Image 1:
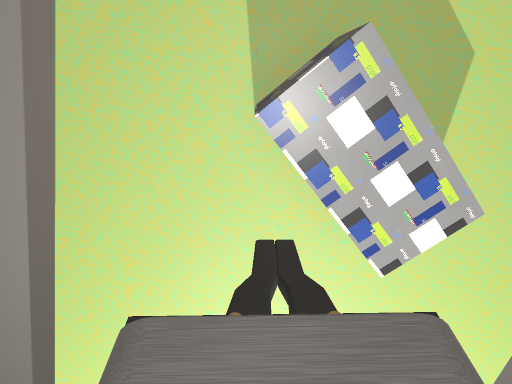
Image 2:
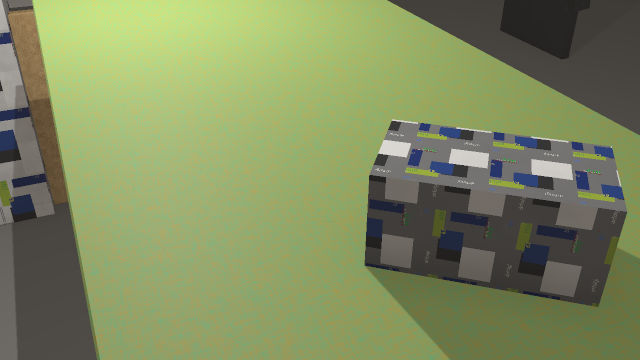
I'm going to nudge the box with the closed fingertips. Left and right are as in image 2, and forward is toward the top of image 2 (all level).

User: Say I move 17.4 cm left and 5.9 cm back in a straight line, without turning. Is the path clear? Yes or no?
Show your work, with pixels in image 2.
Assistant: Path of the gripper's tip: [577, 9] to [366, 31]
Height above the table: 19.5 cm to 19.5 cm
Nothing is in the way.
Answer: Yes
